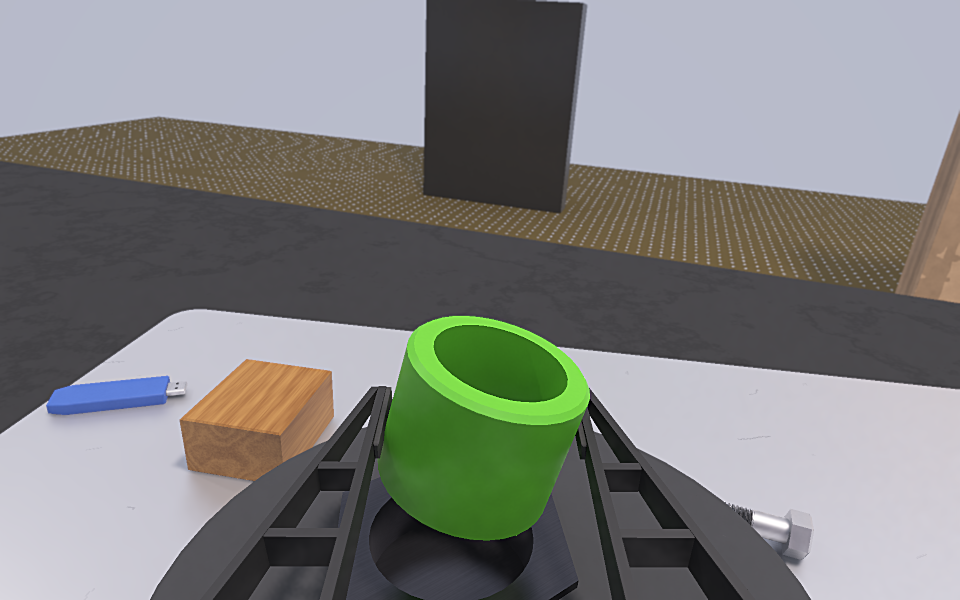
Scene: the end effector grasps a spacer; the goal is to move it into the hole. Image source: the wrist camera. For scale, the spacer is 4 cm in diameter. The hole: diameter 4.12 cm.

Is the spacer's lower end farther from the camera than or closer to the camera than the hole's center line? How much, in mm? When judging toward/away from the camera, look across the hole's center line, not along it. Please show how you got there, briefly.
Bottom at (463, 471), hole at (451, 533)
Gap along the axis ≈ 23.0 mm
Pushed straight in, it lands at (459, 546)
Its miss has a component of 13.4 px closer to the camera
Scale that way ≈ 3.07 px/mm
Offset = 13.4 / 3.07 = 4.4 mm
Answer: 4.4 mm closer

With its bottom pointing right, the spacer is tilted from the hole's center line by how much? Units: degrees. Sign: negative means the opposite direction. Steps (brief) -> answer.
Bottom at (463, 471)
30 mm back along its center line: (500, 362)
If it were straight, that would be at (469, 357)
The difference has a component of 31.2 px right
At about 4.74 px/mm, that's 31.2 / 4.74 = 6.6 mm
Its top leans asin(6.6 / 30) = 13° that way, so its bottom points left
Answer: -13

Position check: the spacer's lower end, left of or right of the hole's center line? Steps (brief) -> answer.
Bottom at (463, 471), hole at (451, 533)
Gap along the axis ≈ 23.0 mm
Pushed straight in, it lands at (459, 546)
Its miss has a component of 8.5 px right
Scale that way ≈ 4.02 px/mm
Offset = 8.5 / 4.02 = 2.1 mm
Answer: Right
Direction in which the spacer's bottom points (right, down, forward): [-0.27, 0.88, 0.39]
